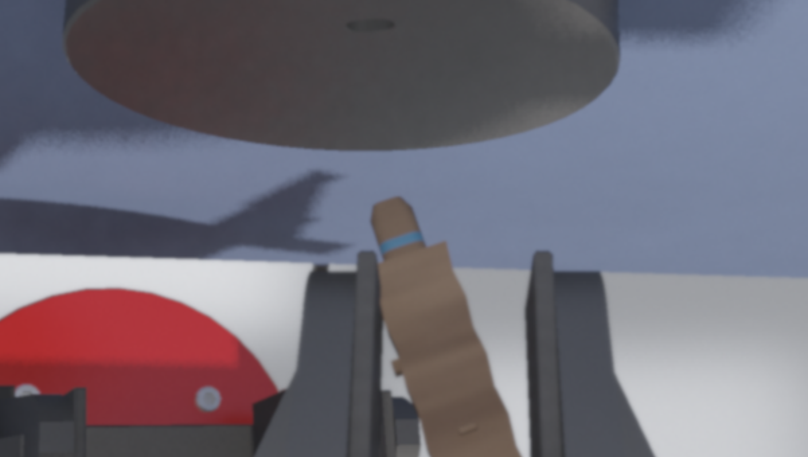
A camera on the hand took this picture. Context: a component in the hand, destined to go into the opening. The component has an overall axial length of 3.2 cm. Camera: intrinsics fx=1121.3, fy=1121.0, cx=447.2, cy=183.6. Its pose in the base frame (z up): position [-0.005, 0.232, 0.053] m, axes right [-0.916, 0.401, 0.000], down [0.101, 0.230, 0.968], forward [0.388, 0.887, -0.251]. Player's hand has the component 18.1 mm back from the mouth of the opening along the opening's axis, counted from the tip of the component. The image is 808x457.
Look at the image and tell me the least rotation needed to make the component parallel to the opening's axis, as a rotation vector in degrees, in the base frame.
[1, 21, 0]
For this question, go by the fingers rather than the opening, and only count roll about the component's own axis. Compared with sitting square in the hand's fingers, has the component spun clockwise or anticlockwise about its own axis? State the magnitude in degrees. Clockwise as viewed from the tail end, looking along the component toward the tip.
Anticlockwise, 1°
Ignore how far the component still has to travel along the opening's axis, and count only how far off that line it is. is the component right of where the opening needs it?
yes
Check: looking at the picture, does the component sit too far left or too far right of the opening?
Too far right
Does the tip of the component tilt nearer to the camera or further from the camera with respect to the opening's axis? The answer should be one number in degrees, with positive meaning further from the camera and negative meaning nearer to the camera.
9
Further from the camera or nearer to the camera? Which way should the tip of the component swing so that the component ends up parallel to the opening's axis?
Nearer
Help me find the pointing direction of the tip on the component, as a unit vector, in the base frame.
[0.35, -0.01, -0.94]
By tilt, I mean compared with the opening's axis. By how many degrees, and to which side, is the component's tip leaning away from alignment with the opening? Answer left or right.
18 degrees, left
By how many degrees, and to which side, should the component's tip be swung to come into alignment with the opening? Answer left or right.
18 degrees, right
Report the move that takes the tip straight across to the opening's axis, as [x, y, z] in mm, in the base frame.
[1.7, -0.9, 0.0]
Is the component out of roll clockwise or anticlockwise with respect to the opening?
Clockwise
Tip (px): [387, 202]
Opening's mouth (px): [370, 26]
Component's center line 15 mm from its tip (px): [437, 347]
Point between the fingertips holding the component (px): [454, 279]
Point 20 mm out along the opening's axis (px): [366, 221]
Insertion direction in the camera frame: [0.00, -0.97, 0.25]
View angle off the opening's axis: 68°
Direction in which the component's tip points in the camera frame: [-0.33, -0.87, 0.36]
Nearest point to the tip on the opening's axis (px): [366, 202]
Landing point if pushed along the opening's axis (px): [389, 26]
